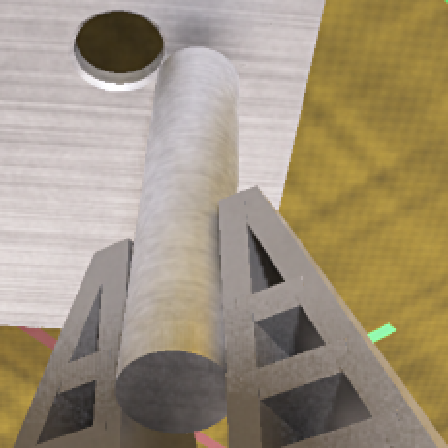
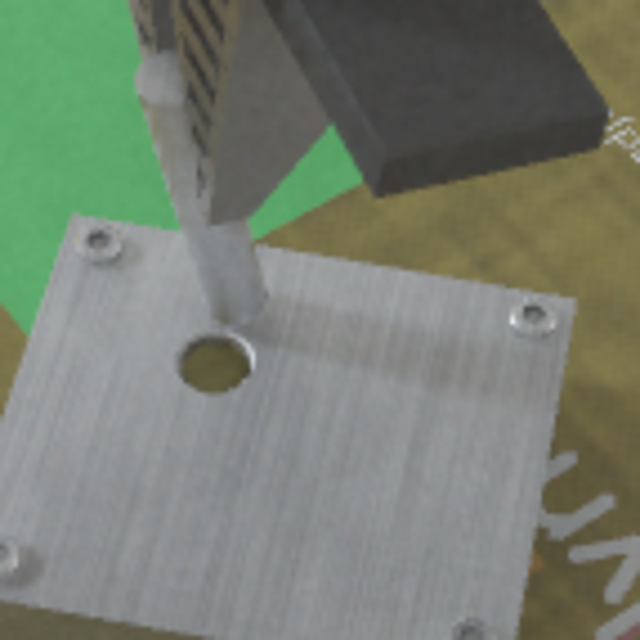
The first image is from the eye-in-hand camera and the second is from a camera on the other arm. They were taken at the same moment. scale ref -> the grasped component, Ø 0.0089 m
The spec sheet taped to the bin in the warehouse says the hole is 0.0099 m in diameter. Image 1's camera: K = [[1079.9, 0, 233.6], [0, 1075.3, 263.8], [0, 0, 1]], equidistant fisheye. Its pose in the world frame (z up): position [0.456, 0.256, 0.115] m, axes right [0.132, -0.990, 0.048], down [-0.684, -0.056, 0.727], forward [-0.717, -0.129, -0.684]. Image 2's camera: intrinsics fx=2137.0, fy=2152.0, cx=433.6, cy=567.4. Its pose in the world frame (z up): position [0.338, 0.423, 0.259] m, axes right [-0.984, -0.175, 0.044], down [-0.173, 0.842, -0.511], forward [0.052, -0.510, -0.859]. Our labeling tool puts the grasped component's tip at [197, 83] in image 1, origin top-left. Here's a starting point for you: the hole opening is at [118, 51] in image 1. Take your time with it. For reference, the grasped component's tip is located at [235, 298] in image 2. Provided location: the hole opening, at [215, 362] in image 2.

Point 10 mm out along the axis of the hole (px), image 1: [115, 108]
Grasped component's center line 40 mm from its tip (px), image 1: [178, 339]
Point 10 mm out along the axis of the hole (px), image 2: [212, 317]
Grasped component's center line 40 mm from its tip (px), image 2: [180, 109]
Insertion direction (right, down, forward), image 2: [-0.04, 0.51, 0.86]
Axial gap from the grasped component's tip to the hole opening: 3.5 mm
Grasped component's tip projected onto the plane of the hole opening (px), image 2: [236, 313]
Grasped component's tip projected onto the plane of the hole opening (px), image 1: [197, 64]
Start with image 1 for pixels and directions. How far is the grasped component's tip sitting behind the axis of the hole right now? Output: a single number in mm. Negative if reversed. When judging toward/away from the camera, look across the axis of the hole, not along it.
1.7
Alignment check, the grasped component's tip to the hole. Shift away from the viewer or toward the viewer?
Toward
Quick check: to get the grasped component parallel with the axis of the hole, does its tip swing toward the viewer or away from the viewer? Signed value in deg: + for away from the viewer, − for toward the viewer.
-7
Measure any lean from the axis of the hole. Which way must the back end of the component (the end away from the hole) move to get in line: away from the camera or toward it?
Away from the camera
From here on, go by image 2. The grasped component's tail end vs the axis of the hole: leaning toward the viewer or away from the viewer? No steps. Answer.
Toward
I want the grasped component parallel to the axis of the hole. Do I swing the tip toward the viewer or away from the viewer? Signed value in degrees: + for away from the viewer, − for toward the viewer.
-2
